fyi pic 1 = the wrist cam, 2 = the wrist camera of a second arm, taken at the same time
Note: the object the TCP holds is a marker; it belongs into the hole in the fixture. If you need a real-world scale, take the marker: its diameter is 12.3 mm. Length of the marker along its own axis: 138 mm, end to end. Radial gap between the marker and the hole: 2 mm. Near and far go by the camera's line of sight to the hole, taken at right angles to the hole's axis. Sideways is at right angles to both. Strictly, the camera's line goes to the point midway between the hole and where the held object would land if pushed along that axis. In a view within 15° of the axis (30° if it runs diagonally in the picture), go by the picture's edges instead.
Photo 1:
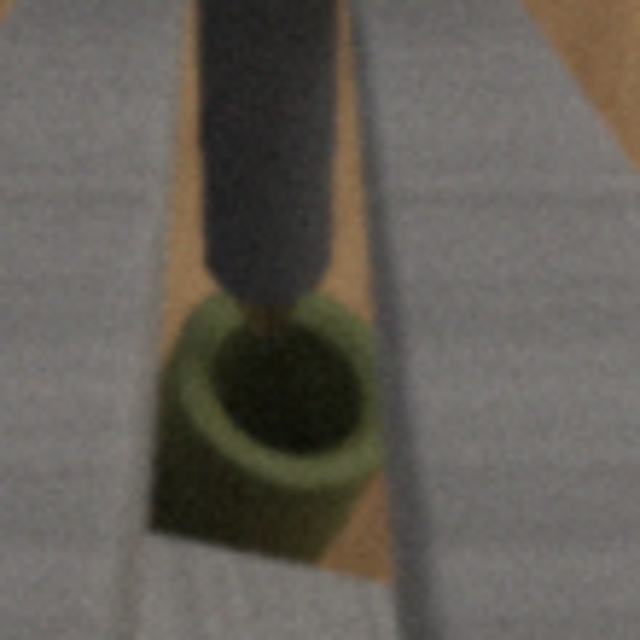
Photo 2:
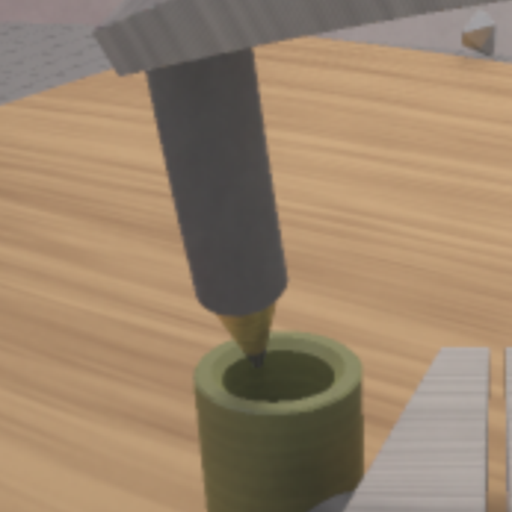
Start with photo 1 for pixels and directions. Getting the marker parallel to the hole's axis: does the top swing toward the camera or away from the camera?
Away
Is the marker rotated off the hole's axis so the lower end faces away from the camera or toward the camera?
Away
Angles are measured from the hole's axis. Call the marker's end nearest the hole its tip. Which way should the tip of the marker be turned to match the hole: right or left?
Left
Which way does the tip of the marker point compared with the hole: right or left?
Right
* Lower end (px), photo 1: [267, 347]
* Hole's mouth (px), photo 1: [291, 377]
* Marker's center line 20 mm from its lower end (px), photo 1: [267, 220]
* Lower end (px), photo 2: [258, 364]
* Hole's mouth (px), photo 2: [277, 368]
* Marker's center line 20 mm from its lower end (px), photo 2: [235, 255]
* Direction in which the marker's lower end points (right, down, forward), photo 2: [-0.01, 0.69, 0.72]
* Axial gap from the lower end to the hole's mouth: 1.9 mm
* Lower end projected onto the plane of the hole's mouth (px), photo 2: [259, 376]
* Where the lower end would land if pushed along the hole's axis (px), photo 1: [261, 357]
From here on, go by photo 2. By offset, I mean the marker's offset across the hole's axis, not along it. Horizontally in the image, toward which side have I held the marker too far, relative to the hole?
The left.
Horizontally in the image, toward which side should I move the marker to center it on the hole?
The right.
